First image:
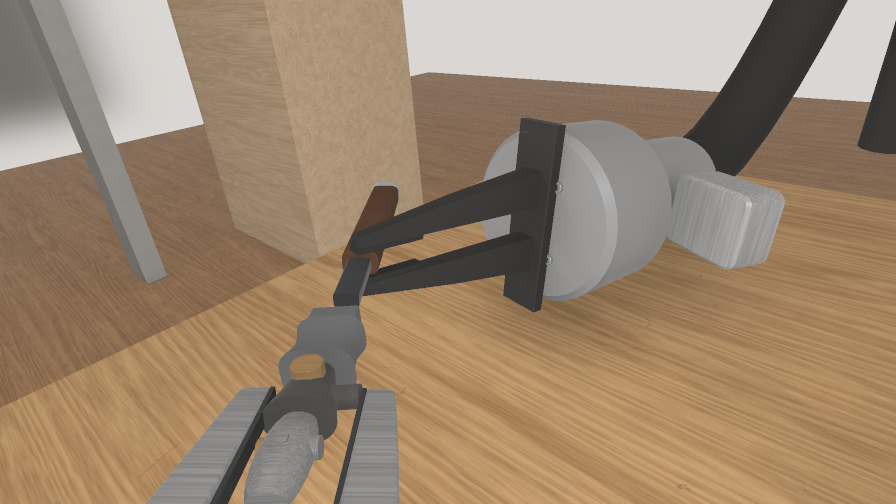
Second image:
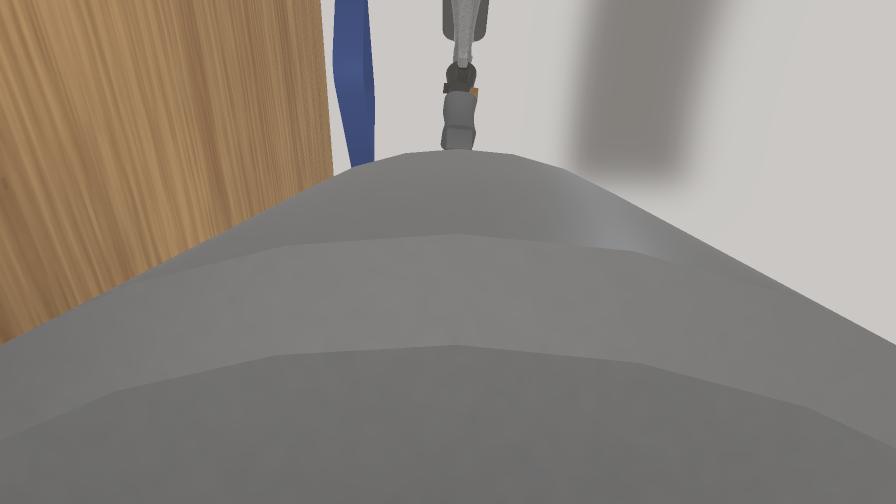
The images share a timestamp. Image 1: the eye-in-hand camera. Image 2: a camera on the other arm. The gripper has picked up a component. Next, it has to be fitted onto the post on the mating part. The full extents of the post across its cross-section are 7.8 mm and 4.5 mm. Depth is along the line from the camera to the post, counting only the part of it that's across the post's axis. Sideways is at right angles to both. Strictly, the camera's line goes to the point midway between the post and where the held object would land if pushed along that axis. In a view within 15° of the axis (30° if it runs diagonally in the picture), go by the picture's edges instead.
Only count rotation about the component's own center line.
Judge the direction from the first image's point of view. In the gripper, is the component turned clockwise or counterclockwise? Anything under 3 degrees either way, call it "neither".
counterclockwise
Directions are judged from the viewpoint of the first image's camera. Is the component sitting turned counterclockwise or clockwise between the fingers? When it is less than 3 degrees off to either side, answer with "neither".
counterclockwise
